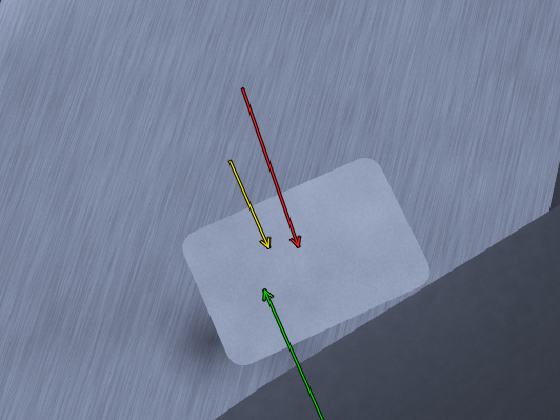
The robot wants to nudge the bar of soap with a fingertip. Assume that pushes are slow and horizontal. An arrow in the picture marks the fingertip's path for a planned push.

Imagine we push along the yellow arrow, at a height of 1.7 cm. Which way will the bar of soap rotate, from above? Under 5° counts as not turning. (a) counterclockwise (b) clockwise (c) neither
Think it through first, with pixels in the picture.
The push goes from (230, 161) to (268, 247).
In the picture, it goes mostly down.
The center of mass is at (302, 261).
The push's line passes left of the center of mass.
Pushing down, left of the center of mass, turns it counterclockwise.
Answer: a
